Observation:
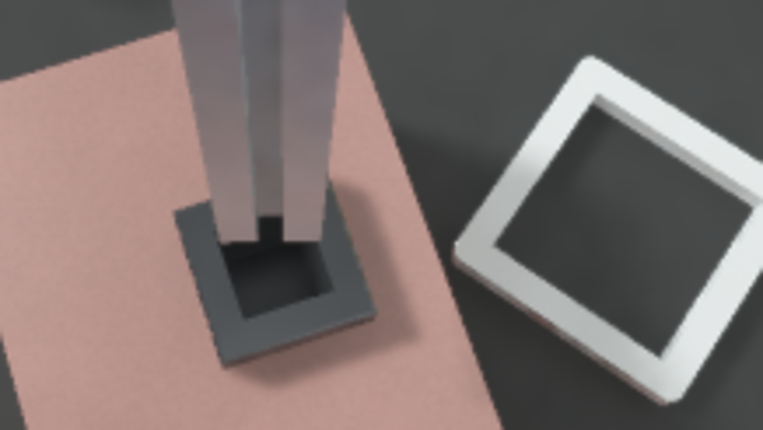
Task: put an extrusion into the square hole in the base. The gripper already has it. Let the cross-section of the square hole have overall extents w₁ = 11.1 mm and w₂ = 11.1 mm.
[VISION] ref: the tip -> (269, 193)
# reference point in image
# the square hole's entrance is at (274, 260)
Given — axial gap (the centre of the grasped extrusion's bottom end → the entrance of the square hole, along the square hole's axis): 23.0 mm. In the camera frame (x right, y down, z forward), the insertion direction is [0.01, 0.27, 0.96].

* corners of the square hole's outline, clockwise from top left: (214, 231), (303, 202), (334, 290), (243, 320)
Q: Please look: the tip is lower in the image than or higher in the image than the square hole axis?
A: higher
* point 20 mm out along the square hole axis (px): (276, 221)
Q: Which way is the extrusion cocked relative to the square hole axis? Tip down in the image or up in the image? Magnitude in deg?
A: down, 1°
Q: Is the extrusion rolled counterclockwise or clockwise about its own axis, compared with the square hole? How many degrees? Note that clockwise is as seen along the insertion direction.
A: clockwise, 18°
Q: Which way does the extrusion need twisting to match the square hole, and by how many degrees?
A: Counterclockwise, 18°
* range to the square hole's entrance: 15.6 cm
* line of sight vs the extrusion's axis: 15°
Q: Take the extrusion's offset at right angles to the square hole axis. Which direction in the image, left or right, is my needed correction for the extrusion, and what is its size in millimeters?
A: Right, 1 mm
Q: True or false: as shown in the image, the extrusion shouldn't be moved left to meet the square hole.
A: True
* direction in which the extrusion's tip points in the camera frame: [0.02, 0.29, 0.96]
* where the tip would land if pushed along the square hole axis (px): (268, 242)
